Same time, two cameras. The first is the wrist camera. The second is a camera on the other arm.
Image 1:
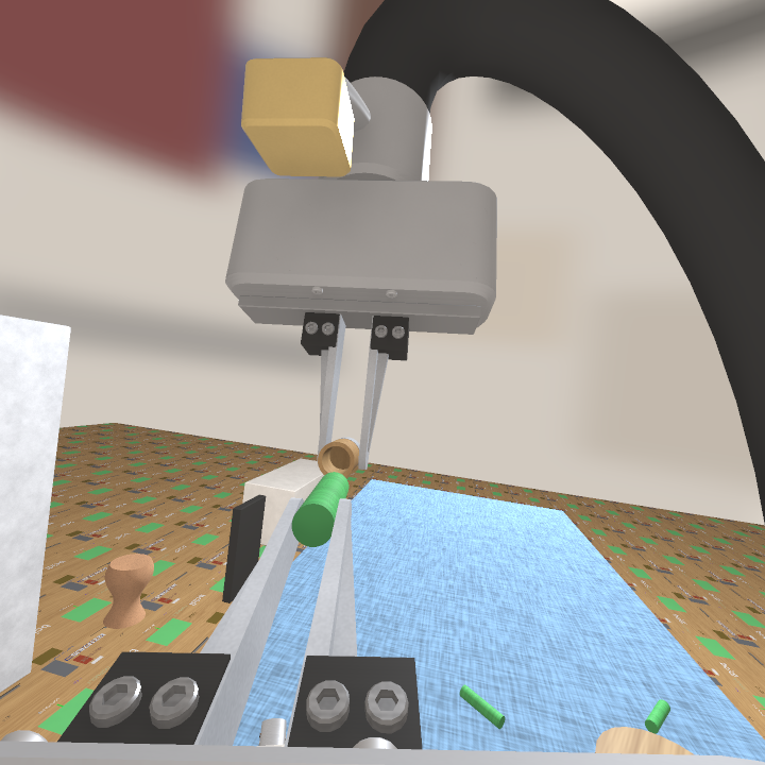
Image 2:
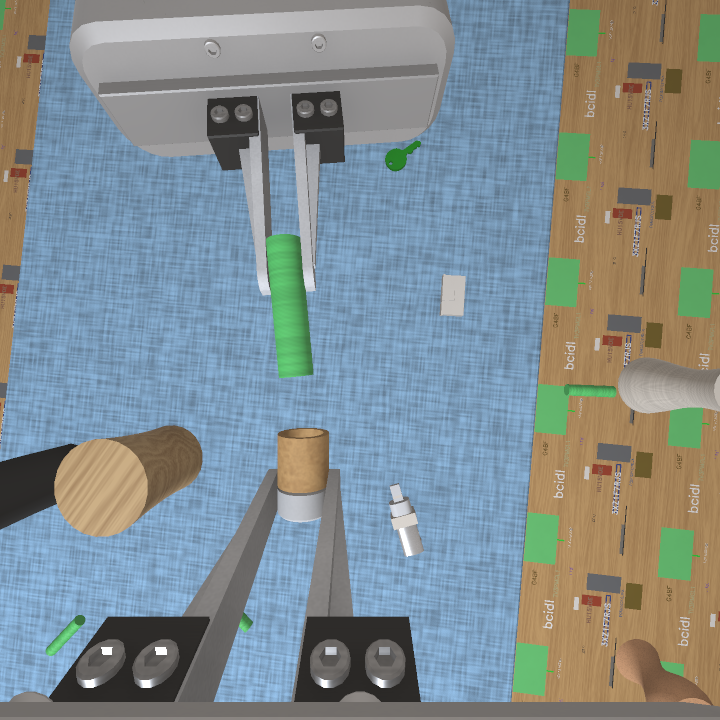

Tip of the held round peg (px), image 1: (333, 487)
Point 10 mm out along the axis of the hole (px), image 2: (303, 399)
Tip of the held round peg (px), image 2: (296, 376)
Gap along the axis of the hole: 17 mm
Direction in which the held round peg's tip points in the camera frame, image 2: [0.09, 1.00, 0.01]
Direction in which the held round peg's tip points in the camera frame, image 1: [0.00, 0.04, 1.00]
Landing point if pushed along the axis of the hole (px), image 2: (296, 428)
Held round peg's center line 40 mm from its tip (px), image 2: (284, 250)

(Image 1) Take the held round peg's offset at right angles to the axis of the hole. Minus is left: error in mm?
3 mm
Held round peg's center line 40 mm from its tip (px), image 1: (315, 521)
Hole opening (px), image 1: (336, 460)
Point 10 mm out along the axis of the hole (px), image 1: (330, 464)

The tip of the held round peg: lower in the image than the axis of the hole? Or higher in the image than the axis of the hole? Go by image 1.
Lower

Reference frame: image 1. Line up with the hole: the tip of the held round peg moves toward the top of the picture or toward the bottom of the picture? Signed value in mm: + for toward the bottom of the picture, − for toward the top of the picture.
-7
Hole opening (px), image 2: (303, 432)

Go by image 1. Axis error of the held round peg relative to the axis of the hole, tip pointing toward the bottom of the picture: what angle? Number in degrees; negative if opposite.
-1
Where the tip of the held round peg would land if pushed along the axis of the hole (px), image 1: (342, 478)
